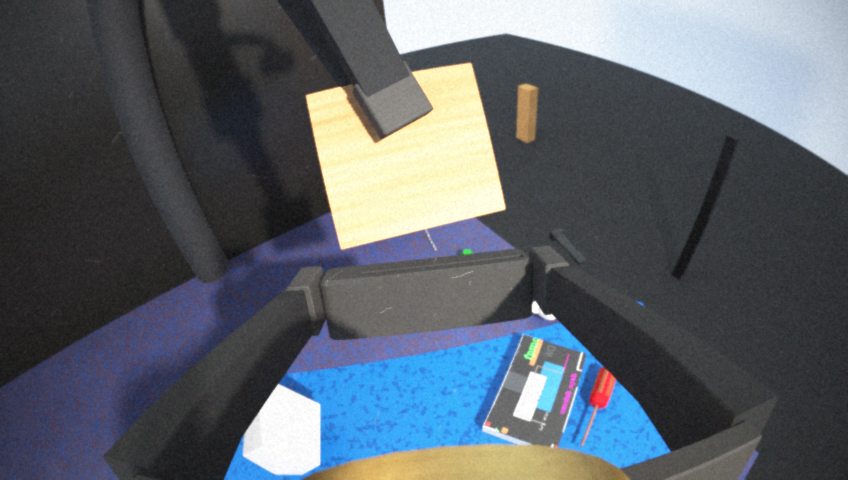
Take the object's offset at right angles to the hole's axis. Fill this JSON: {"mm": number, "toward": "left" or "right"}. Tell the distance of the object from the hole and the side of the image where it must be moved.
{"mm": 6.0, "toward": "right"}
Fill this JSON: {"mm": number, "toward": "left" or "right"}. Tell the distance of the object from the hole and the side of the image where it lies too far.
{"mm": 6.0, "toward": "left"}
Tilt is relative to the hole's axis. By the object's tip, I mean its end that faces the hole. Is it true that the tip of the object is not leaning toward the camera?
No
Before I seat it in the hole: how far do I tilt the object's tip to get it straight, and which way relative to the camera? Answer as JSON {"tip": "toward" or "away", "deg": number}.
{"tip": "away", "deg": 6}
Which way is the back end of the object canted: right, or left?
It's canted left.
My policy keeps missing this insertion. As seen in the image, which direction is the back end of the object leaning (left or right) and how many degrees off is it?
Left, 8 degrees
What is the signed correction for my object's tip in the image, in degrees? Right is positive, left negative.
-8°
